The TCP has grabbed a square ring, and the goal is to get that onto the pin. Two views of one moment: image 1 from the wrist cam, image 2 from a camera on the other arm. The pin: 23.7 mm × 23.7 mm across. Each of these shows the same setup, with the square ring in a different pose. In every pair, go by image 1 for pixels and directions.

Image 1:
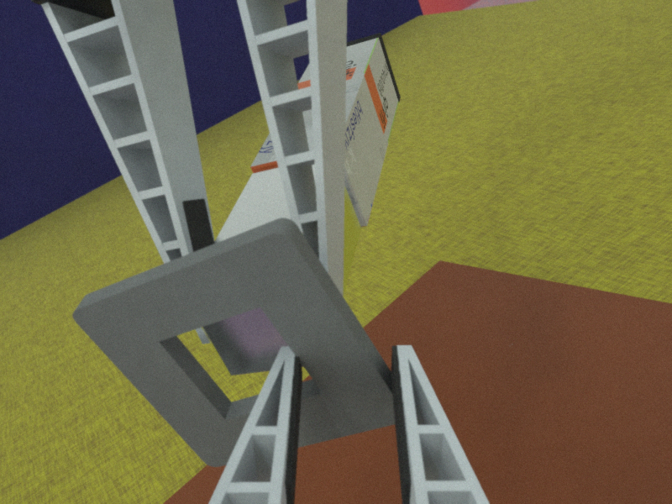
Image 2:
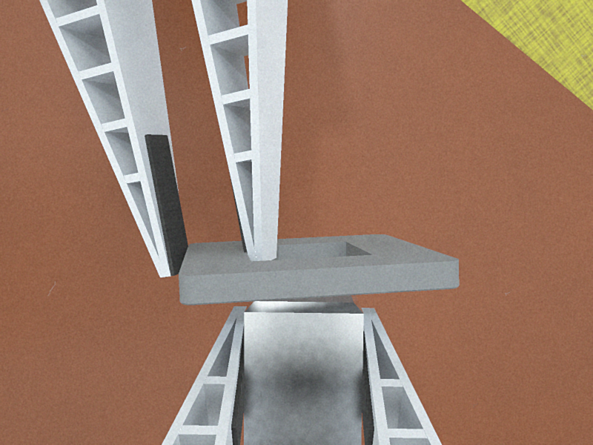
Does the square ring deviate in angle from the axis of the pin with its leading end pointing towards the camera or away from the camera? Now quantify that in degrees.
Away, 2°

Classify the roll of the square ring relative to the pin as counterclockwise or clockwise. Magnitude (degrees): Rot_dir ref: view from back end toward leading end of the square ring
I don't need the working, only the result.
Counterclockwise, 9°

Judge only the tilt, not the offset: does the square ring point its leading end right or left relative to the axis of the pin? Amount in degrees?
Left, 2°

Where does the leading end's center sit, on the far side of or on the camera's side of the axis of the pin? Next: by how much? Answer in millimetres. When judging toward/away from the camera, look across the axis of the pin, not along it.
Camera's side, 0.2 mm

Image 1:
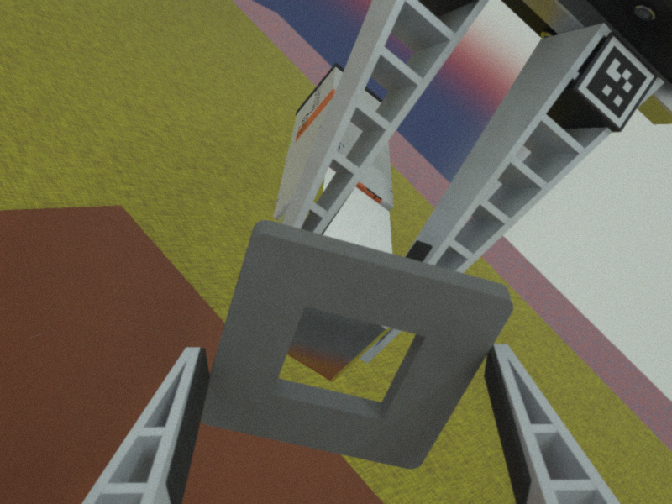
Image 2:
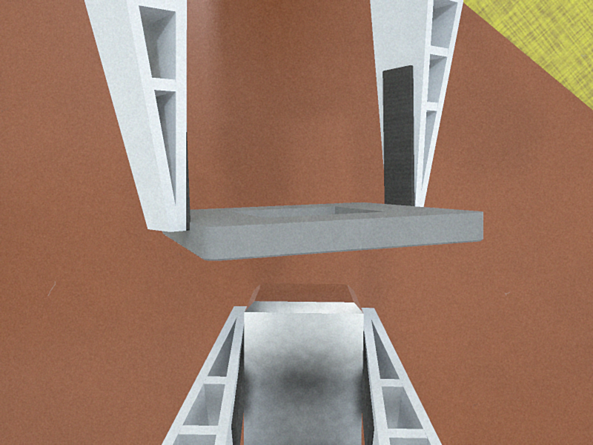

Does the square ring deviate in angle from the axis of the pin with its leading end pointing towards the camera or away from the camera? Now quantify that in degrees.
Towards, 1°

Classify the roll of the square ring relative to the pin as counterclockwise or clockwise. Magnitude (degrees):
Counterclockwise, 21°

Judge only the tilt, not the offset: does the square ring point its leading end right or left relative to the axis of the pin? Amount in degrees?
Left, 2°

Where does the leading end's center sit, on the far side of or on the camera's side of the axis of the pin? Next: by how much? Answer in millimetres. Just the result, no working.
Camera's side, 6.7 mm

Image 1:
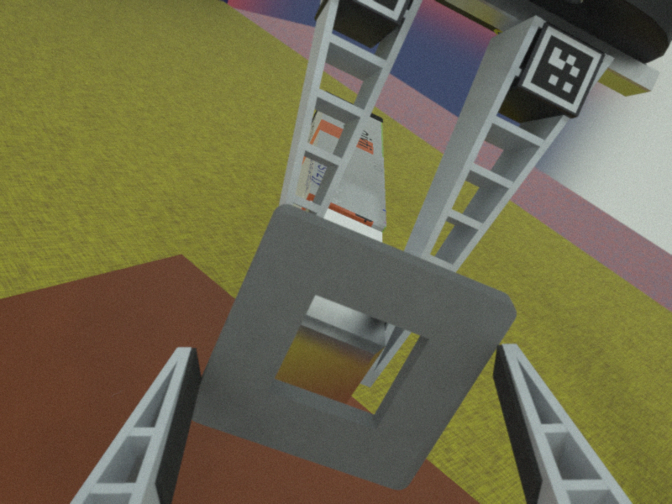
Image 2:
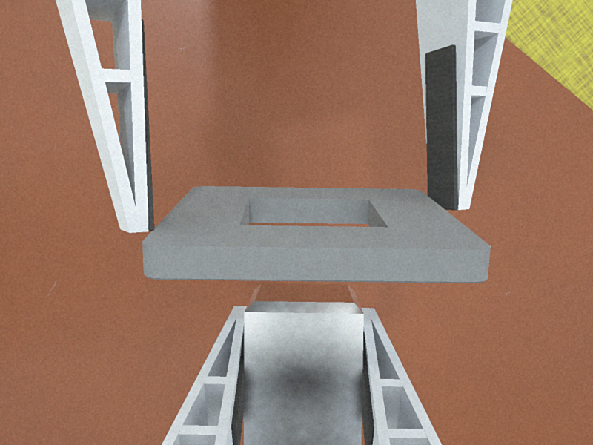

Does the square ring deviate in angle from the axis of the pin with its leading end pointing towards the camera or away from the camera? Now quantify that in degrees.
Away, 8°

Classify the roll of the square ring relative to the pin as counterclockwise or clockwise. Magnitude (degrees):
Counterclockwise, 2°

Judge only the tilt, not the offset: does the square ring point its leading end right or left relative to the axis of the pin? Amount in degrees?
Left, 3°

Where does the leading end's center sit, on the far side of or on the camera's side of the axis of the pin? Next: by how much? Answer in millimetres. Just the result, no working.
Camera's side, 17.6 mm

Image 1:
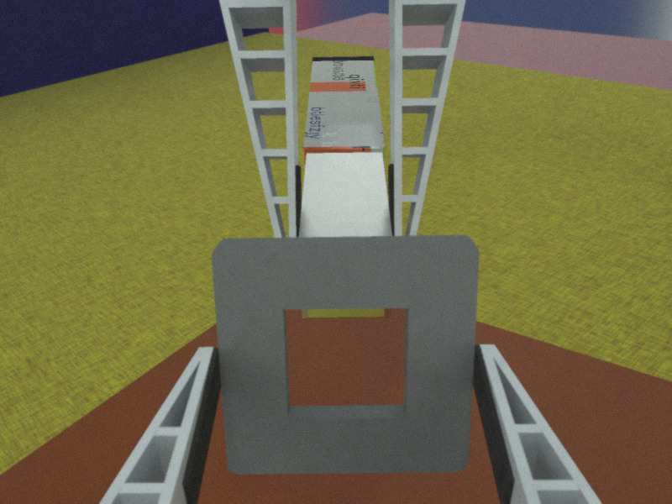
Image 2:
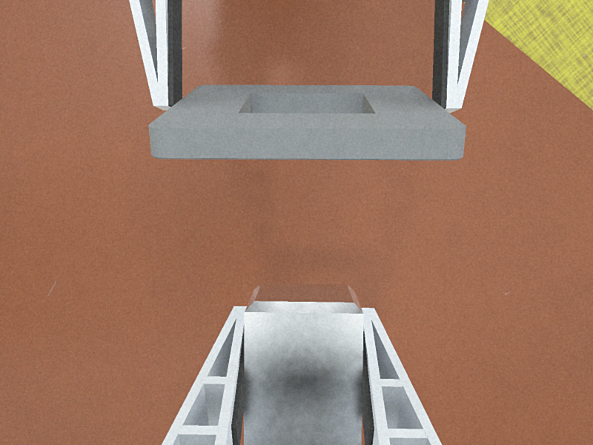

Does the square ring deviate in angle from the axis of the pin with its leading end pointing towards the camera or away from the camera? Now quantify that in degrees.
Away, 16°

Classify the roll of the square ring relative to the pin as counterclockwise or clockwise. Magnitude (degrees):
0°

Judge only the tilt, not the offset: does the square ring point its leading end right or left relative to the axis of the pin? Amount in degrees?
0°

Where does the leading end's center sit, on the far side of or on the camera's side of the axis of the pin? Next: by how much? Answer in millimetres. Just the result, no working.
Camera's side, 8.7 mm
